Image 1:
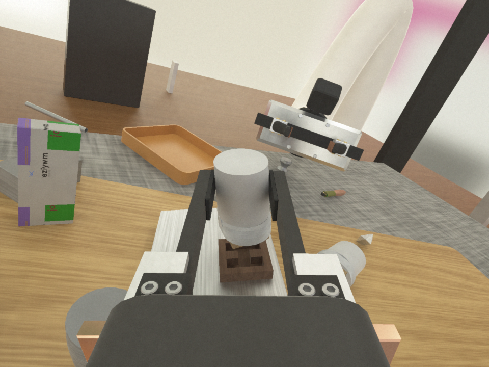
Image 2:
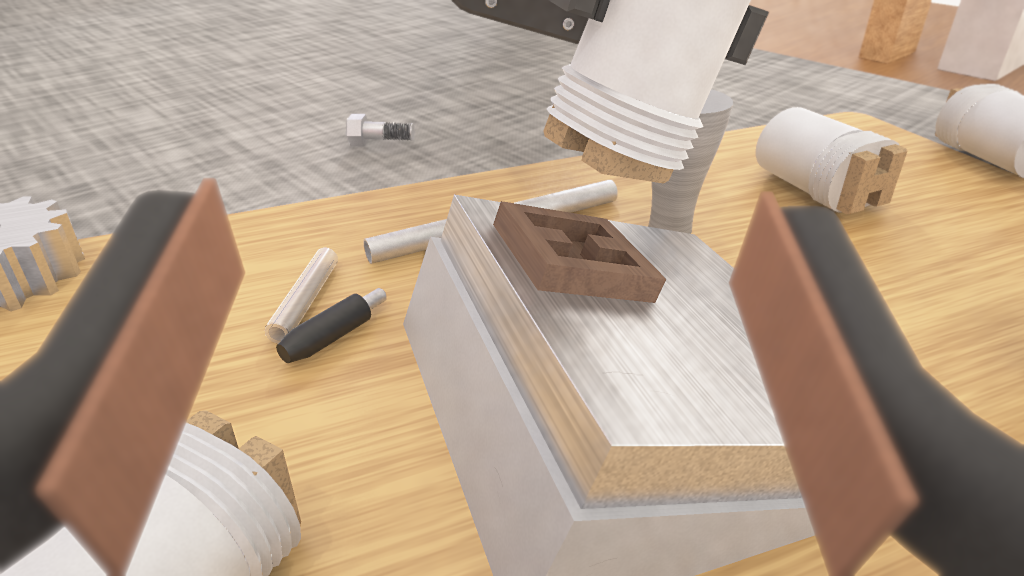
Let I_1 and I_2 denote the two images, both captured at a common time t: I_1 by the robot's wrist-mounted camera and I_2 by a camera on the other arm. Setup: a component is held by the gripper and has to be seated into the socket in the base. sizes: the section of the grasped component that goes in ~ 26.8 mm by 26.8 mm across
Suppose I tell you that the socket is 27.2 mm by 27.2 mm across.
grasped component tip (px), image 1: (244, 232)
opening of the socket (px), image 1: (244, 253)
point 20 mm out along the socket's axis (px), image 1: (244, 232)
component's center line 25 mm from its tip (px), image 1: (242, 203)
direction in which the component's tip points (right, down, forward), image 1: [0.04, 0.86, 0.51]
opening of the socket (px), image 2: (580, 238)
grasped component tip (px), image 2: (604, 160)
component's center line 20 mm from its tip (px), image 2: (633, 91)
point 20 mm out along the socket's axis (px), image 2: (605, 175)
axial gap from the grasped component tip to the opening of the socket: 23.2 mm
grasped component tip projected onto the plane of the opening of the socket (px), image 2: (575, 232)
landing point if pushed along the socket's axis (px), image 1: (244, 257)
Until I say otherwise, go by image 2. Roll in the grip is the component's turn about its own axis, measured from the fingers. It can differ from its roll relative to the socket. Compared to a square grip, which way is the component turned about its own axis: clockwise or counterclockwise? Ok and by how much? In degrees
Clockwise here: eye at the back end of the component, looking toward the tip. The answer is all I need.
counterclockwise, 20.6°
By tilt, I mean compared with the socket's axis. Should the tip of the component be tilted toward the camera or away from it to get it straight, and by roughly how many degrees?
Away from the camera, 2.3°
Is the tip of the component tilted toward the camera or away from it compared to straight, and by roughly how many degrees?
Toward the camera, 2.3°
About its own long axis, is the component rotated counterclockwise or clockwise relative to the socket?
counterclockwise
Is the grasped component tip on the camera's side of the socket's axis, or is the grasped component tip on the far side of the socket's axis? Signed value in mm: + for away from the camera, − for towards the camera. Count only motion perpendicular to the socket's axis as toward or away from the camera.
+3.2
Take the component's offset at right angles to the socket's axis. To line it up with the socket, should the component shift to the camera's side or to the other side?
the camera's side
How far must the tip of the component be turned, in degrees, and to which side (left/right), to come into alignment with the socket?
1.5 degrees, right
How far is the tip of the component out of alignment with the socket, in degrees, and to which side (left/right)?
1.5 degrees, left
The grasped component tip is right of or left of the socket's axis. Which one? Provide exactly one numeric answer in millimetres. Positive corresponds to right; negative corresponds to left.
-2.0
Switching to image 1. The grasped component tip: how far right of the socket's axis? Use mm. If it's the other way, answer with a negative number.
+0.3
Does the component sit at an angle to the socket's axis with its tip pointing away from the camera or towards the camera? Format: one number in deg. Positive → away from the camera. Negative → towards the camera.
+1.3
